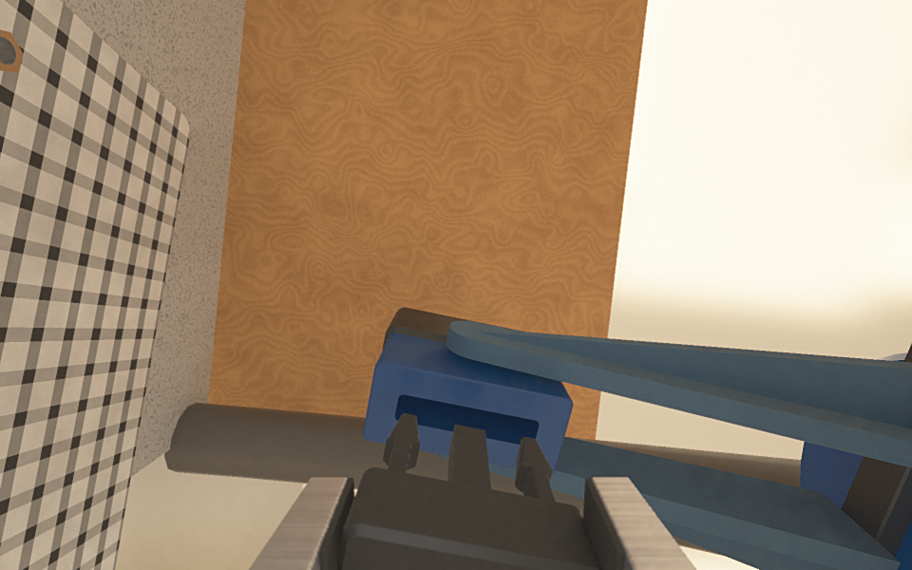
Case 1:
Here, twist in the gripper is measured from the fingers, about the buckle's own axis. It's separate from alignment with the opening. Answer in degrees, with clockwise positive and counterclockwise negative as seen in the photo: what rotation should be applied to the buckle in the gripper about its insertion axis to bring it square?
-12°

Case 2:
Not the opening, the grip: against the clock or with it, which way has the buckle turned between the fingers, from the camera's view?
with
